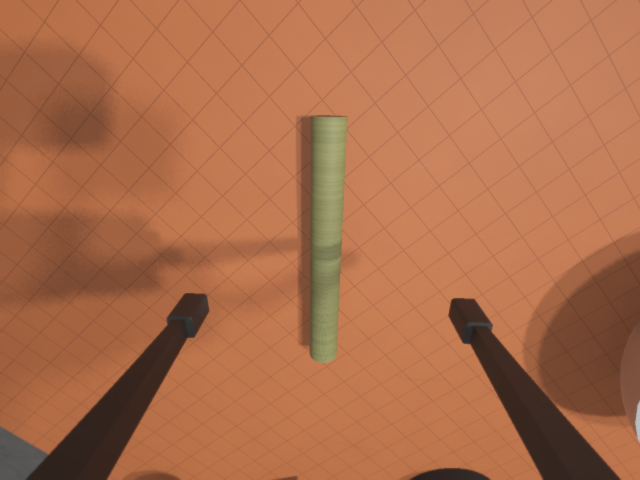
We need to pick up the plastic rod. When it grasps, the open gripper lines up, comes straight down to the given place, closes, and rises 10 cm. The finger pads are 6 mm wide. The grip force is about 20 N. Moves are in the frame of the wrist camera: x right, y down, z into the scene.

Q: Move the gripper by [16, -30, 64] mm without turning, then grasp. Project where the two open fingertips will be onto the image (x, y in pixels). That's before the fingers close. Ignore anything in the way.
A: [273, 229] and [434, 231]

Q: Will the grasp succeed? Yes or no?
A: Yes
